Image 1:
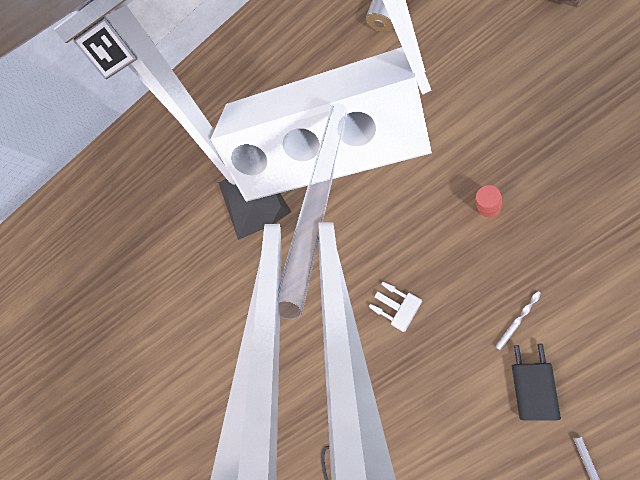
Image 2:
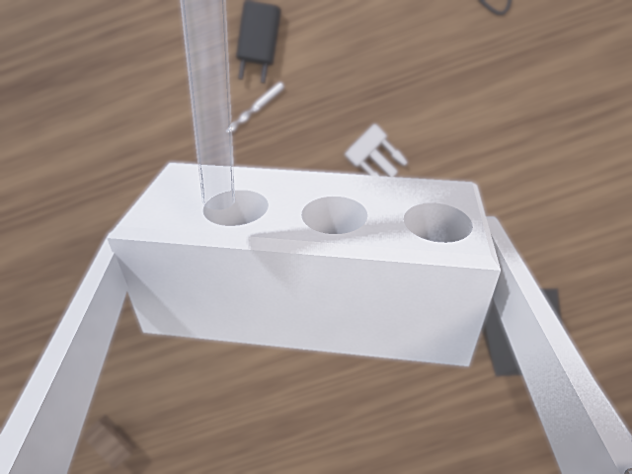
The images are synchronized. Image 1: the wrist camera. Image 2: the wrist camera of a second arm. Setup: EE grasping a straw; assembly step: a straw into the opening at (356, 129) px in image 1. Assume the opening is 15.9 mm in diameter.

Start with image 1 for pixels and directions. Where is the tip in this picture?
(338, 111)

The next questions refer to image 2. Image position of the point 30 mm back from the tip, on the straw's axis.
(206, 43)

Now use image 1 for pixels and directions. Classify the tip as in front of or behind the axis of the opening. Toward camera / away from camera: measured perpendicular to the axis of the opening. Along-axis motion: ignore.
In front

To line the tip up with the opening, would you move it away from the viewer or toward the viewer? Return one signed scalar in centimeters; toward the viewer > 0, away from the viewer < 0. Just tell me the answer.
-1.4

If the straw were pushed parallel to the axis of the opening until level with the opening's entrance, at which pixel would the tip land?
(339, 96)

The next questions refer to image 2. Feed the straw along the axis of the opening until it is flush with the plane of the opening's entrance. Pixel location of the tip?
(227, 247)

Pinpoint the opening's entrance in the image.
(235, 206)

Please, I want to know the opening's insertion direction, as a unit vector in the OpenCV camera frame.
[0.00, 0.78, 0.62]

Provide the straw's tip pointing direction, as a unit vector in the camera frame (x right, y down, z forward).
[-0.09, 0.75, 0.65]

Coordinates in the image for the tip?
(218, 200)

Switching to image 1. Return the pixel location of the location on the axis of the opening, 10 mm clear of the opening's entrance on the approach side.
(356, 142)

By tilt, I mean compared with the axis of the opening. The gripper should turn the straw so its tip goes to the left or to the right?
So the tip goes to the left.

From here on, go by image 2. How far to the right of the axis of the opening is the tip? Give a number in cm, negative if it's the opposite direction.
-0.3
